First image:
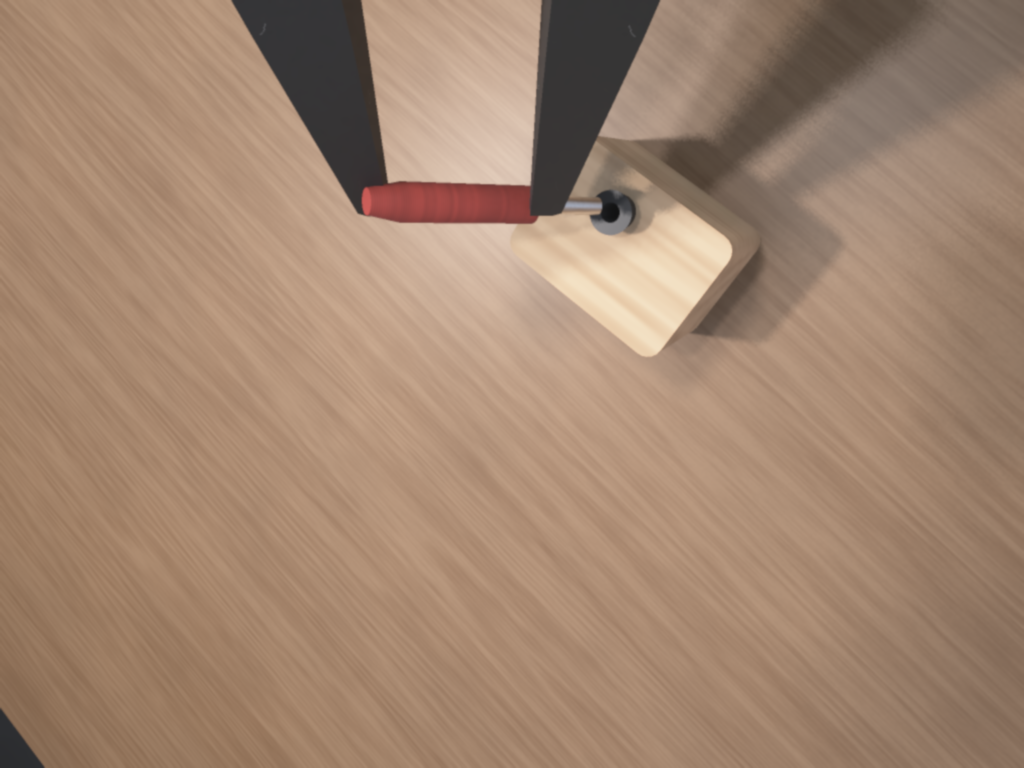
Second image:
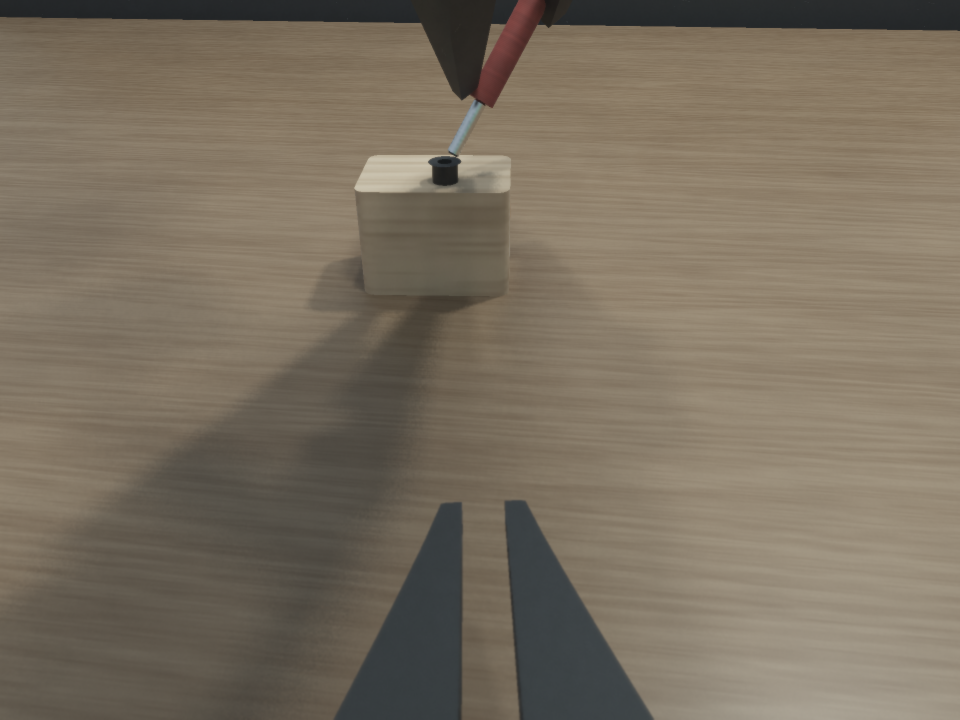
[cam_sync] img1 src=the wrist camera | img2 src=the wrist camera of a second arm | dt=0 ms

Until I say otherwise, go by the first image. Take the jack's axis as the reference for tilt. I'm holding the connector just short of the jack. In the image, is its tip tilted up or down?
Down

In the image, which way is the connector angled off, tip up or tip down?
Tip down

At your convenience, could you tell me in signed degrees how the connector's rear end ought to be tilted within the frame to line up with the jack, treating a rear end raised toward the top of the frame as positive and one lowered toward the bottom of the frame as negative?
-5°

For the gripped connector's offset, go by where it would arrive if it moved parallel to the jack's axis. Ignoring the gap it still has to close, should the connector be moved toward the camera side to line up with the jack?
Yes

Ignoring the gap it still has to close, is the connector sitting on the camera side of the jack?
No

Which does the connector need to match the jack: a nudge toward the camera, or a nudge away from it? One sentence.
It needs a nudge toward the camera.

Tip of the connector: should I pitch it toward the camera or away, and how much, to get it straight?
Away, 34°

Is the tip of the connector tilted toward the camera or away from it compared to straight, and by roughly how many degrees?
Toward the camera, 34°

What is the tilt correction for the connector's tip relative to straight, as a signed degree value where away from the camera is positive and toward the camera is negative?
+34°

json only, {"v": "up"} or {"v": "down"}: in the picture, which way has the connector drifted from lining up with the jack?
{"v": "up"}

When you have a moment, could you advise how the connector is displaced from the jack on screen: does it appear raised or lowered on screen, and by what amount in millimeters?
Raised, 1.7 mm
